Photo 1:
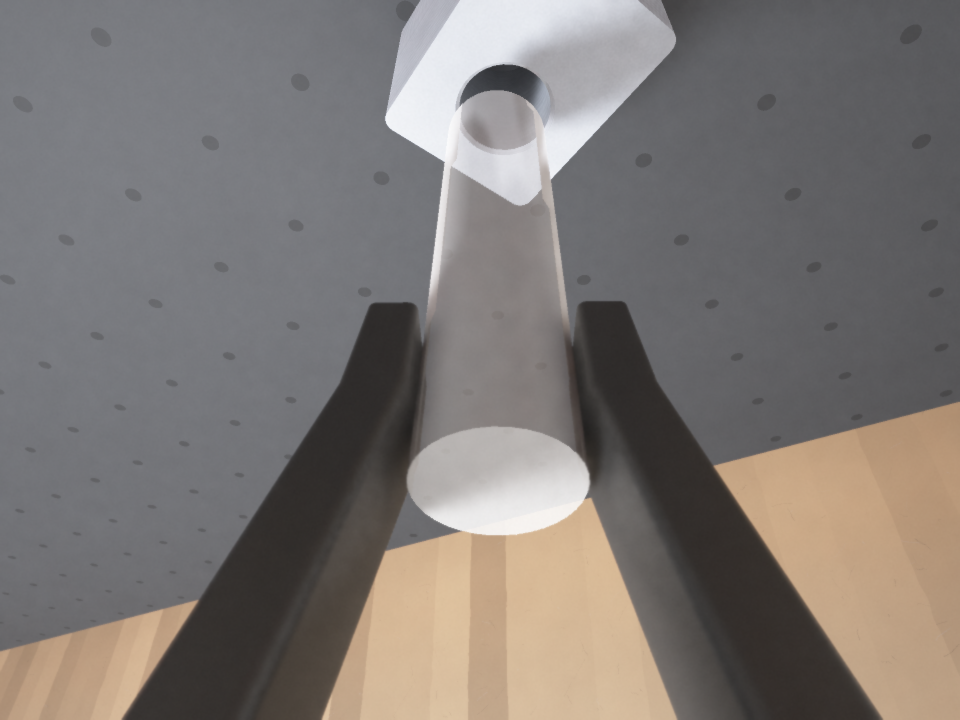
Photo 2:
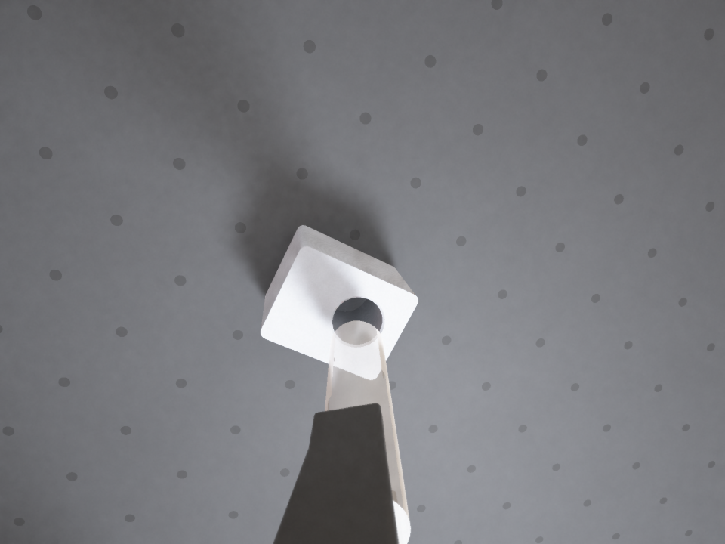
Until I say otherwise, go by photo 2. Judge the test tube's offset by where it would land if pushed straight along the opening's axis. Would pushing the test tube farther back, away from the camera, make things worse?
Yes

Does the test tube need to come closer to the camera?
Yes.

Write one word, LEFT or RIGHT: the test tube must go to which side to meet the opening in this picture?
RIGHT

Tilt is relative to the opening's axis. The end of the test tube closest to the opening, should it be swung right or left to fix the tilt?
It should be swung left.

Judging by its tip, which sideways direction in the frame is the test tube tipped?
Right
